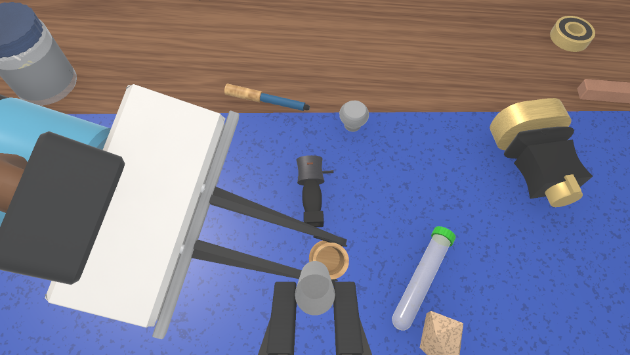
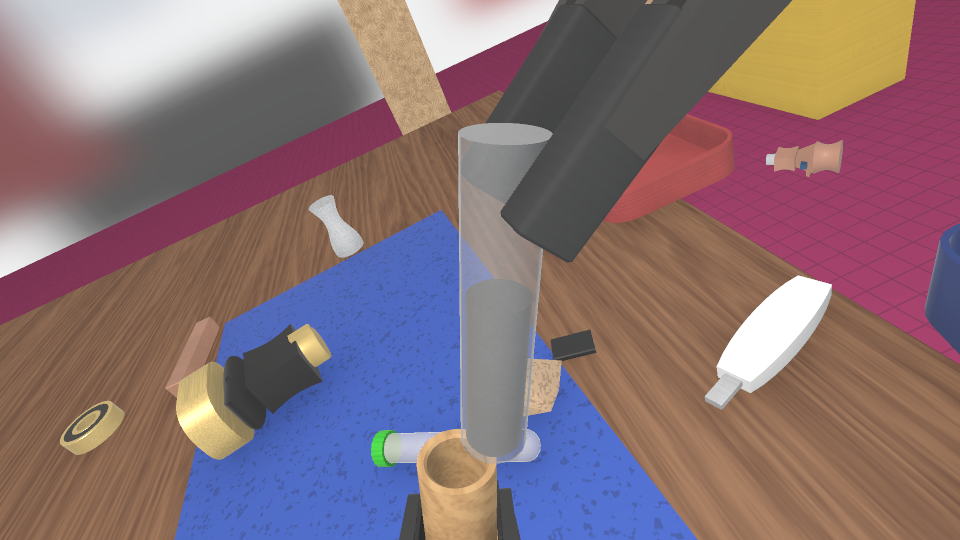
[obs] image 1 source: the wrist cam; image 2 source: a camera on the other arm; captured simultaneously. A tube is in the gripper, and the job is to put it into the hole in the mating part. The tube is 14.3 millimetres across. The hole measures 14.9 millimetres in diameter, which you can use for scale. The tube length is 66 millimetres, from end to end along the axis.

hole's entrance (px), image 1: (330, 260)
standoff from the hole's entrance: 14.2 mm
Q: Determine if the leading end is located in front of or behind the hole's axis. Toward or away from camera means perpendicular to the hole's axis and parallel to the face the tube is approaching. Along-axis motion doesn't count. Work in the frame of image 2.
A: in front
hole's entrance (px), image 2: (456, 459)
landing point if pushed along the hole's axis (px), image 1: (314, 273)
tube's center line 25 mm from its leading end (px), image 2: (496, 349)
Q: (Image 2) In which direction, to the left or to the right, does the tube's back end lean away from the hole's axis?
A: right
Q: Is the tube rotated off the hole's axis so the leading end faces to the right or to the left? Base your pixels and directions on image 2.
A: left
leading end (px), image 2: (493, 438)
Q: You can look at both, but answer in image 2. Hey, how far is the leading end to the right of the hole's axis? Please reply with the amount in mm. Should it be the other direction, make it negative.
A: 8.7
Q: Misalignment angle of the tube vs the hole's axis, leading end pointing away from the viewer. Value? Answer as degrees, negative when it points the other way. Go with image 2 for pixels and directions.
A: 1.5
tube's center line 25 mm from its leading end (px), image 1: (314, 280)
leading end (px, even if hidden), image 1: (314, 275)
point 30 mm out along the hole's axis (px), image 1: (335, 263)
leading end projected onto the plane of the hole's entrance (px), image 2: (493, 482)
